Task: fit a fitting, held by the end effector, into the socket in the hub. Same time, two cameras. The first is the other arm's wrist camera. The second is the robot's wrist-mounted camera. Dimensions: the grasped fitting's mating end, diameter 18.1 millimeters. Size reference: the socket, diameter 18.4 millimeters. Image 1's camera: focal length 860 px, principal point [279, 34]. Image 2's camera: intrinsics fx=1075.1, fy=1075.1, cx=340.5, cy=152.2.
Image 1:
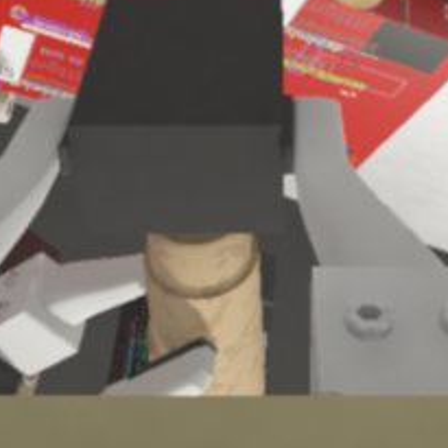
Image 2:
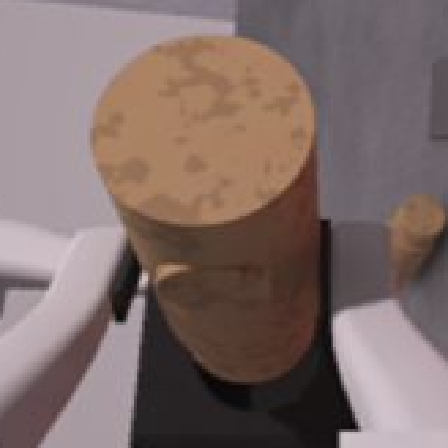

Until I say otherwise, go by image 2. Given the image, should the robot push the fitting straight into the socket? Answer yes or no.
Yes. It's lined up and straight, so push it straight in.

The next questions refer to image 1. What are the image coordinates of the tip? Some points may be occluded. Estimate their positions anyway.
[197, 206]

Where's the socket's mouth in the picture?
[193, 156]

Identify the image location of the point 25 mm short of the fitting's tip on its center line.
[205, 300]

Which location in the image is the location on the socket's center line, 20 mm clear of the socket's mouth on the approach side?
[199, 239]

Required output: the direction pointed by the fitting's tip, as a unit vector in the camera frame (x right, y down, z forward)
[-0.01, -0.82, -0.57]

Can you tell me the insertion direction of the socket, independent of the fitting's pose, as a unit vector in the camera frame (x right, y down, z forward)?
[0.00, -0.82, -0.57]

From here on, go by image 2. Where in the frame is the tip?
[250, 321]

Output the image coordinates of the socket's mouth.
[258, 349]

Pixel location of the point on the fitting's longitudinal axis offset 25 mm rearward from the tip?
[232, 245]

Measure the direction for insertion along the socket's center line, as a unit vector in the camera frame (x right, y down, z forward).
[0.02, 0.49, 0.87]

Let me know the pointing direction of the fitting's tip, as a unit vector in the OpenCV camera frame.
[0.02, 0.50, 0.87]

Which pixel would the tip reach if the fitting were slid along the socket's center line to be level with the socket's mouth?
[257, 349]

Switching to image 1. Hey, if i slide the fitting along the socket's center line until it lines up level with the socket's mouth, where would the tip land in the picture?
[193, 157]
